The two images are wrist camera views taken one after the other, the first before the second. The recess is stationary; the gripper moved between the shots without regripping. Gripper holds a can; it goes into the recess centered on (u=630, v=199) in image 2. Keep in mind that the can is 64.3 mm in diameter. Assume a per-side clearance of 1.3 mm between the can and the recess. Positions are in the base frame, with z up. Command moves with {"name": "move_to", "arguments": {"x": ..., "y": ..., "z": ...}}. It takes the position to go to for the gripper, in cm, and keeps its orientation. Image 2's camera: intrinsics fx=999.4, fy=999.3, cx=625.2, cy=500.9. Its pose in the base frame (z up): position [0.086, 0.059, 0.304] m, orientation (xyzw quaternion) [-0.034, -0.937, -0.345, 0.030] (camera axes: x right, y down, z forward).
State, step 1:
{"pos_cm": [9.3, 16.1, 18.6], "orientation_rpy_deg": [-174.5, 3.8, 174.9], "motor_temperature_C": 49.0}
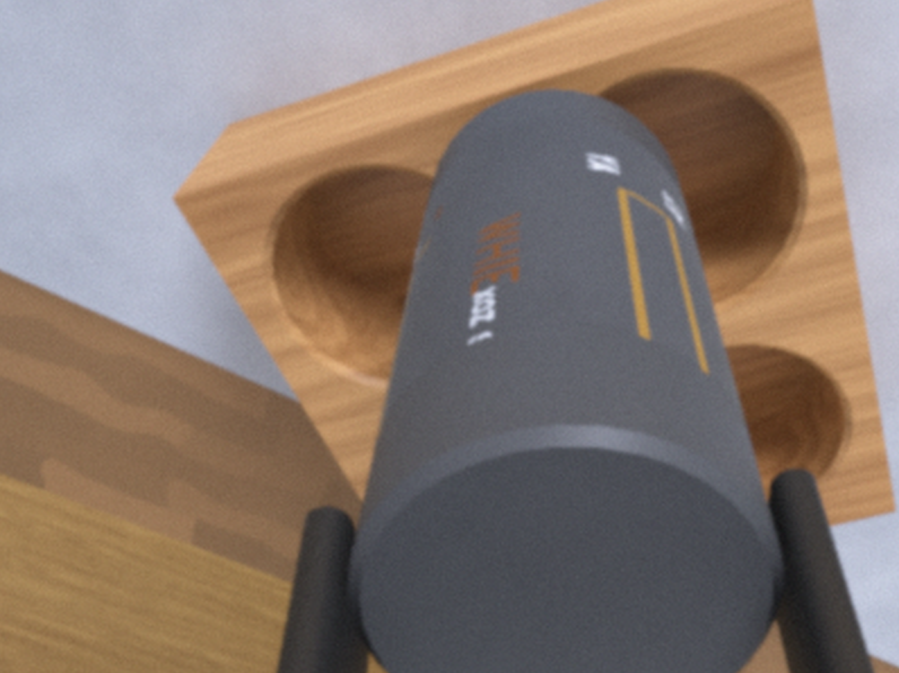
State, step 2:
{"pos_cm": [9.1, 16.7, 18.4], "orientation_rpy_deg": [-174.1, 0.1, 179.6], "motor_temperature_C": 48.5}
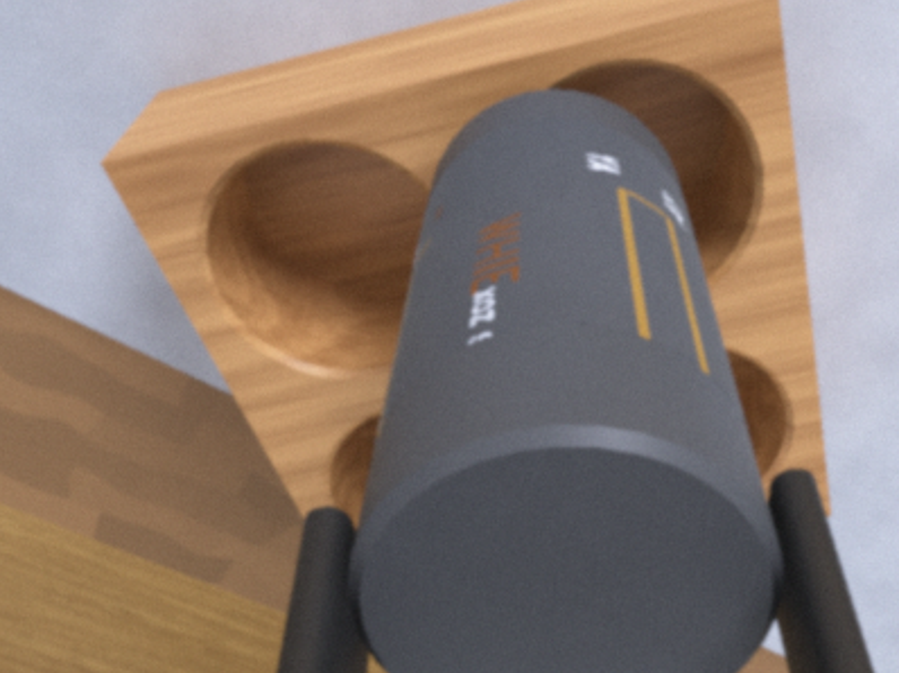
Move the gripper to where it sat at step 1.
{"name": "move_to", "arguments": {"x": 9.3, "y": 16.1, "z": 18.6}}

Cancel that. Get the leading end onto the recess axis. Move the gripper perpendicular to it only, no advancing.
{"name": "move_to", "arguments": {"x": 7.1, "y": 16.8, "z": 18.4}}
